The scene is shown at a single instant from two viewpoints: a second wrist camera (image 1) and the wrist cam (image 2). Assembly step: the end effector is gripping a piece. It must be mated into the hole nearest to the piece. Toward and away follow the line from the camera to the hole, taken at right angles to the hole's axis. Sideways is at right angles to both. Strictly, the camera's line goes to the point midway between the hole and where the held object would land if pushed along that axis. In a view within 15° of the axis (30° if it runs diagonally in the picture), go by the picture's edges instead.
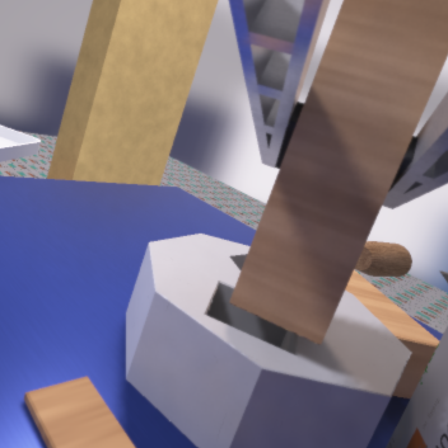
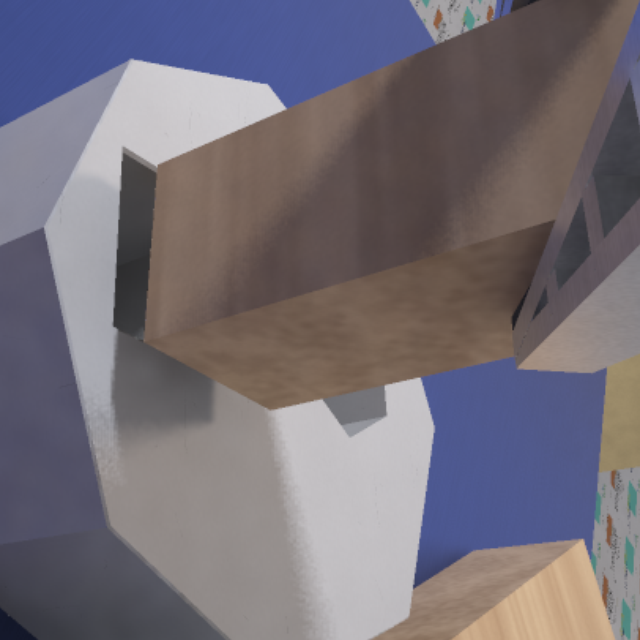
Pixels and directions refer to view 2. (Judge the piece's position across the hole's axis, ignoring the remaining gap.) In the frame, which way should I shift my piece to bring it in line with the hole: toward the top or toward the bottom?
top
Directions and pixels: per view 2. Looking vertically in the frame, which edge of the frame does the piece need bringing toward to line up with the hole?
The top edge
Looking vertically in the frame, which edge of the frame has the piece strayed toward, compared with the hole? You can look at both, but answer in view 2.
The bottom edge
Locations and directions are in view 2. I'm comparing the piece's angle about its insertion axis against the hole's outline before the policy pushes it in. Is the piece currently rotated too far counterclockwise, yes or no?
No.
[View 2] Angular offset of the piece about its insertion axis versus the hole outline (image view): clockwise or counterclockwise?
clockwise
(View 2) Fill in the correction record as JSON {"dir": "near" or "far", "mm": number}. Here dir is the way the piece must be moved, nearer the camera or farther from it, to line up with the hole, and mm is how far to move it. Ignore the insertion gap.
{"dir": "far", "mm": 4.4}
